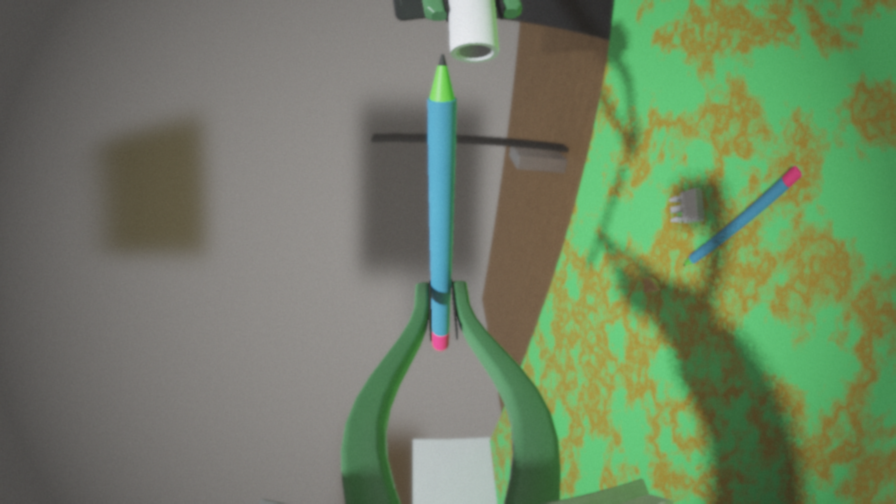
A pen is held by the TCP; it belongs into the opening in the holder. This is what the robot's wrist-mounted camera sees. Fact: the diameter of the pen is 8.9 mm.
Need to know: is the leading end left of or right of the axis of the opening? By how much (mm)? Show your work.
Leading end at (442, 54), opening at (474, 53)
Gap along the axis ≈ 1.2 mm
Pushed straight in, it lands at (442, 50)
Its miss has a component of 32.1 px left
Scale that way ≈ 3.43 px/mm
Offset = 32.1 / 3.43 = 9.4 mm
Final answer: Left, 9.4 mm
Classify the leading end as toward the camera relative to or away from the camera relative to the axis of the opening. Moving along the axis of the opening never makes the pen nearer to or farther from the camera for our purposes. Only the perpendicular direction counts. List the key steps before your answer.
Leading end at (442, 54), opening at (474, 53)
Gap along the axis ≈ 1.2 mm
Pushed straight in, it lands at (442, 50)
Its miss has a component of 3.1 px toward the camera
Scale that way ≈ 1.45 px/mm
Offset = 3.1 / 1.45 = 2.1 mm
Final answer: Toward
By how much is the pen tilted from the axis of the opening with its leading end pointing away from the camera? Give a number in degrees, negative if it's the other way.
-33
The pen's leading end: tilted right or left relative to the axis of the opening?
Right
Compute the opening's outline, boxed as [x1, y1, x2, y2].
[458, 45, 491, 59]
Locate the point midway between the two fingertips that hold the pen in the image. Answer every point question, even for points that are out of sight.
(441, 285)
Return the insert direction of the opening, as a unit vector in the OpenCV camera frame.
[-0.02, -0.99, -0.16]
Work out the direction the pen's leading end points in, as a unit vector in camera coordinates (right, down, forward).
[0.01, -0.74, -0.67]
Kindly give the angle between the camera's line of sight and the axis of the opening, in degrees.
64°
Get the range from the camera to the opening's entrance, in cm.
10.5 cm
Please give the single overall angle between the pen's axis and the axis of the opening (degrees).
33°
